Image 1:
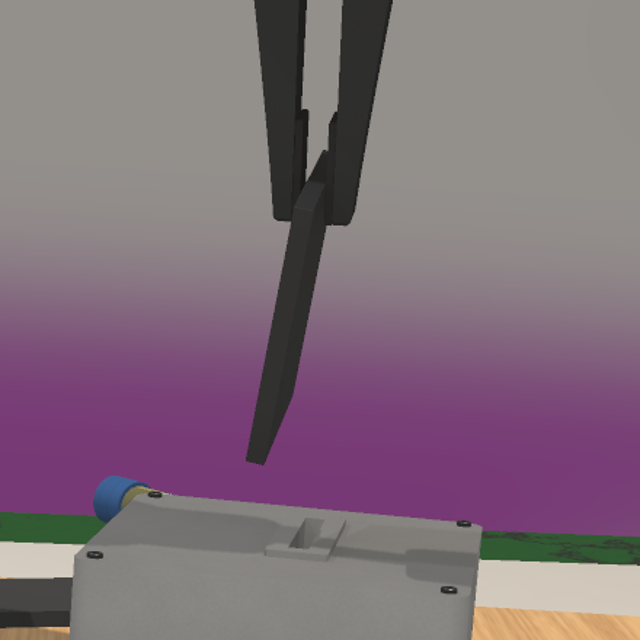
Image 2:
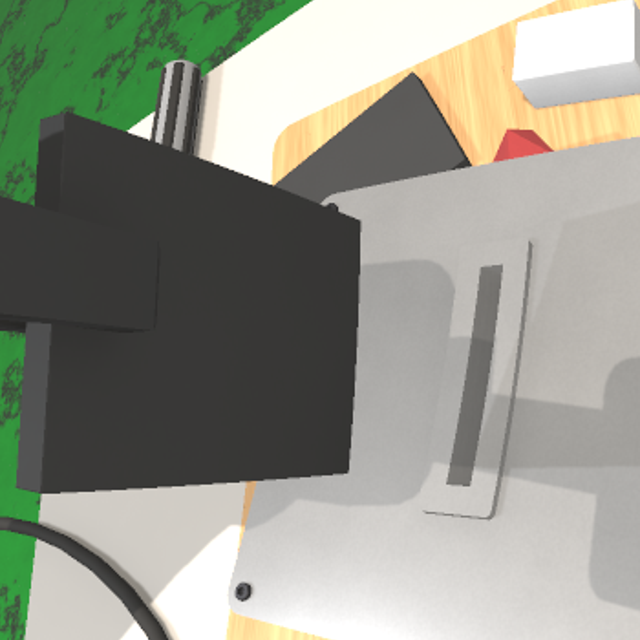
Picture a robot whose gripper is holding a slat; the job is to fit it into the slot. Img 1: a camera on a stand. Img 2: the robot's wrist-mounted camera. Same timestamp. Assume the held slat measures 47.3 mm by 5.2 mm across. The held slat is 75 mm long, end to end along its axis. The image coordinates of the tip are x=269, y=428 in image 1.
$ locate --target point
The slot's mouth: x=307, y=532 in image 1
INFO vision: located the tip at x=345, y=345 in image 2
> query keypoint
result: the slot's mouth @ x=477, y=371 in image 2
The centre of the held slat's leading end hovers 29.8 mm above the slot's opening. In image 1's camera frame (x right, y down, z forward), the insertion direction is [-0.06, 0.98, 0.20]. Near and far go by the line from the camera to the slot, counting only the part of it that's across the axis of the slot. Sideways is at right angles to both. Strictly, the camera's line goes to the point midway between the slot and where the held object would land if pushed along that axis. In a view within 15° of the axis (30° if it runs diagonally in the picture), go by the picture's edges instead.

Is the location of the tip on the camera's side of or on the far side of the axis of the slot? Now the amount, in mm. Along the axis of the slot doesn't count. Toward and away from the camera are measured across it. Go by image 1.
Camera's side, 4.4 mm
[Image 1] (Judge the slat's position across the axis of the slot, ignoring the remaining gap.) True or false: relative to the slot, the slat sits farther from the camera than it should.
False
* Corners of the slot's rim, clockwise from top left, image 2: x=480, y=266, x=503, y=264, x=470, y=486, x=446, y=484
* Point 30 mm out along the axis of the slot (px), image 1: x=315, y=428
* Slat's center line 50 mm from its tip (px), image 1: x=301, y=264
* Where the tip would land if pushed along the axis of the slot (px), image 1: x=261, y=532
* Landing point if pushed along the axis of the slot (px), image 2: x=423, y=397
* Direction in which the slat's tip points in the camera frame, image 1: [-0.13, 0.86, 0.50]
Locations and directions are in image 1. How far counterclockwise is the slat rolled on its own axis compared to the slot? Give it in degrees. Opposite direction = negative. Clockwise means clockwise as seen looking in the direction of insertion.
-1
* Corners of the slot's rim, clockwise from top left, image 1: x=305, y=517, x=325, y=519, x=308, y=549, x=288, y=547
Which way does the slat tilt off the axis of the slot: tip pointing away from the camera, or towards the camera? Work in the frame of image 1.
Away
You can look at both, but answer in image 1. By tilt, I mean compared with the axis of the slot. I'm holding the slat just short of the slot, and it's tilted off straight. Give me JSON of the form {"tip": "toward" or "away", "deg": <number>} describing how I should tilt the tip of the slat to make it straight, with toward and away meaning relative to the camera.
{"tip": "toward", "deg": 18}
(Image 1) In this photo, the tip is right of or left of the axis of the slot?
Left
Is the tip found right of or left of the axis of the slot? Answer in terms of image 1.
Left
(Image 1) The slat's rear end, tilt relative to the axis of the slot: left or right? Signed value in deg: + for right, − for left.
6
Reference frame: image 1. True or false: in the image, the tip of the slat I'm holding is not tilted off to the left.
False
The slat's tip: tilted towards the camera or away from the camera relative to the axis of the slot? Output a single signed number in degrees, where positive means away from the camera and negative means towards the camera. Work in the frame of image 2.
15
